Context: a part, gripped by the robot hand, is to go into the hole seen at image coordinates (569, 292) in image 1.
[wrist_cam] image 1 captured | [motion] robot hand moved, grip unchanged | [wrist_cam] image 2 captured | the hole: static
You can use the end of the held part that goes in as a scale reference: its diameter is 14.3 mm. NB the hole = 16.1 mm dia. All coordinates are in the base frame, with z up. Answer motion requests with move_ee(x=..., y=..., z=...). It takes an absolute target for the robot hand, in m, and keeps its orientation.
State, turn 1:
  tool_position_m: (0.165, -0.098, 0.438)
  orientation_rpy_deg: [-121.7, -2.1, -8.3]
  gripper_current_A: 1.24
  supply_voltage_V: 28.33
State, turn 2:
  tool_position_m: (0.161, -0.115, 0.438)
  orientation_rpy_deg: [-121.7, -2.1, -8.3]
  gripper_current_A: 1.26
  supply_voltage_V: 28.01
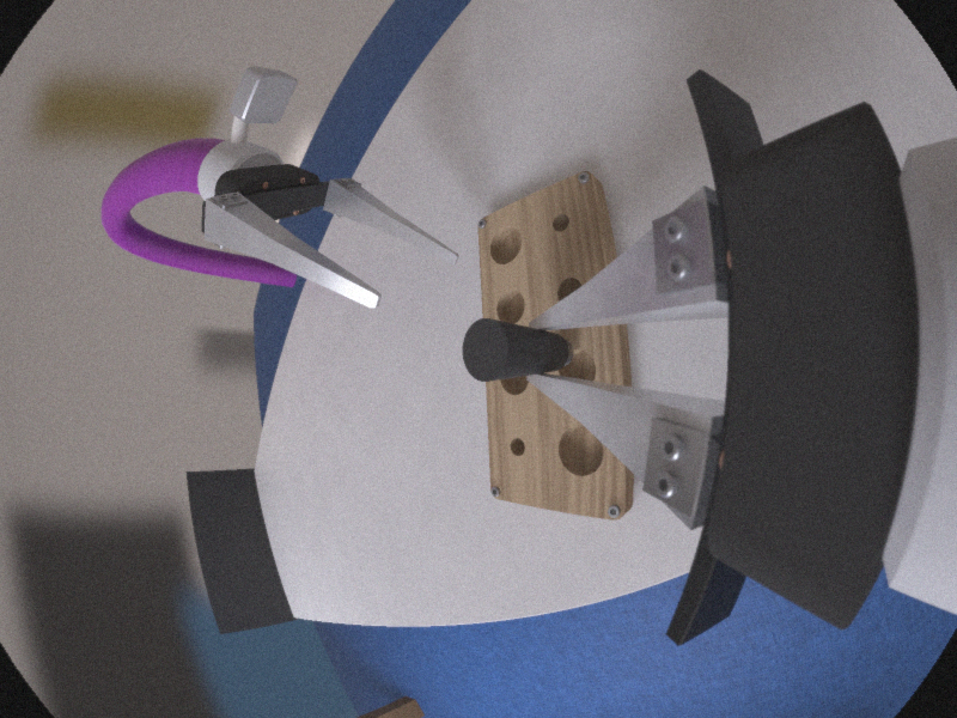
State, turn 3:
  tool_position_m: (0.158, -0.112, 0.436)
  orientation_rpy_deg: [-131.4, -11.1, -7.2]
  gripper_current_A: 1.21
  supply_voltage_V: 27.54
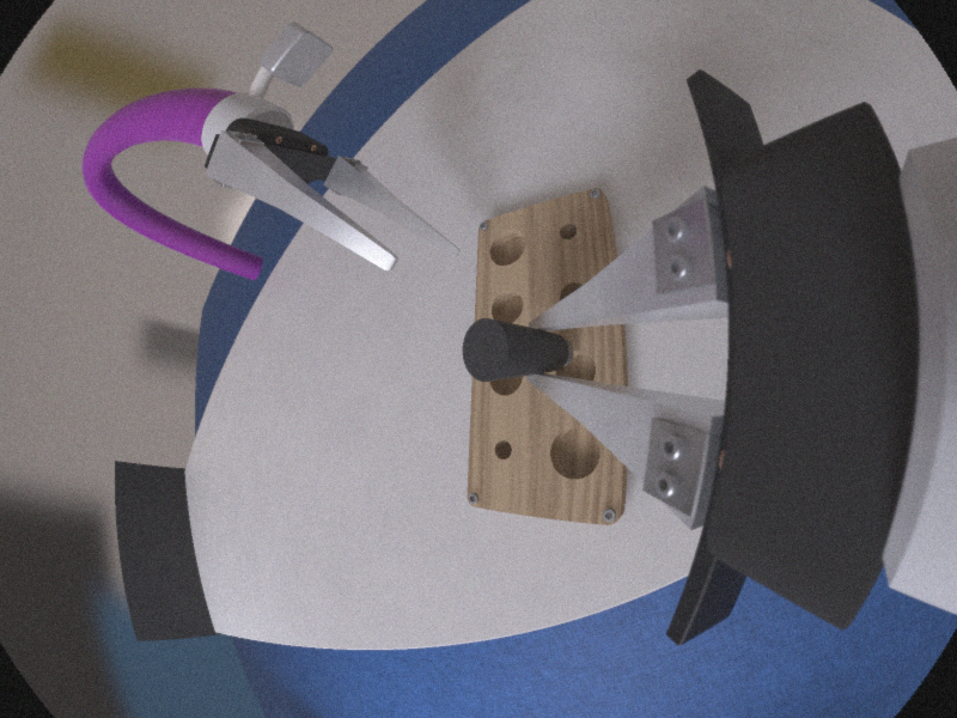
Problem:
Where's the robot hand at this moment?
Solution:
(0.158, -0.112, 0.436)
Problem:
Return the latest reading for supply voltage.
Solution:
27.54 V
